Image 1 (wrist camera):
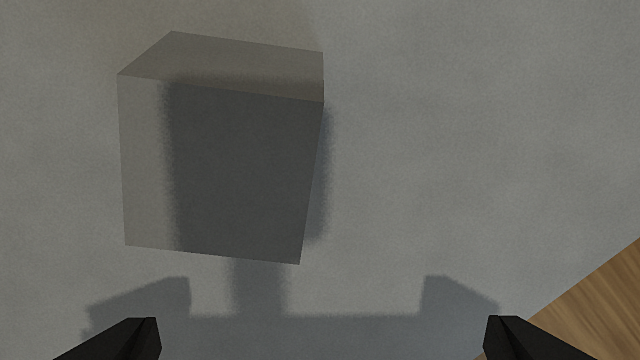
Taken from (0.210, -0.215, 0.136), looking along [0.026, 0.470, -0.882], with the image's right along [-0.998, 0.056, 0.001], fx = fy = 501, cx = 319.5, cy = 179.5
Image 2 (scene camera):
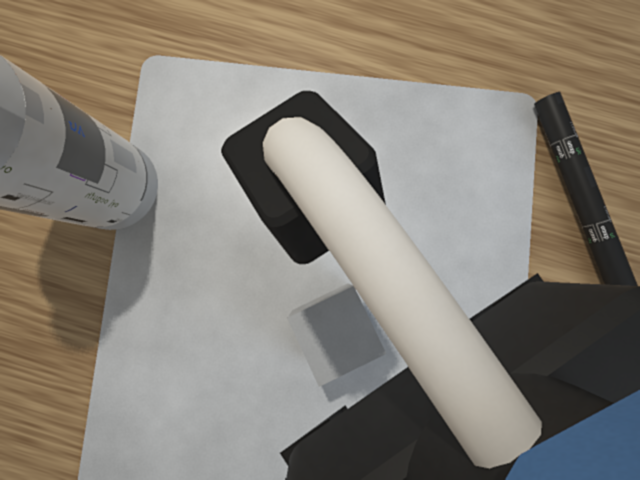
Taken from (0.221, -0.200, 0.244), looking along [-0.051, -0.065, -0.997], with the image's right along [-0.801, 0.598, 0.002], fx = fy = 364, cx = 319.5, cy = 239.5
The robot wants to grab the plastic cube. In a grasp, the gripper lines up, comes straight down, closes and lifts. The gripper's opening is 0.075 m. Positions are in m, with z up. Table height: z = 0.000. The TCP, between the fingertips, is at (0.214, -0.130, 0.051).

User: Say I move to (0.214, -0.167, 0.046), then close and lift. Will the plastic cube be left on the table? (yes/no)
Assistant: yes

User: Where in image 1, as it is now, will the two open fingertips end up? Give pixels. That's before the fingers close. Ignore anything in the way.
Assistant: (132, 181) and (499, 179)

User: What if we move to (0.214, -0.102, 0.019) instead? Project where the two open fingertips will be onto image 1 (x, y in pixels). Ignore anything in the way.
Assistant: (206, 324) and (446, 323)
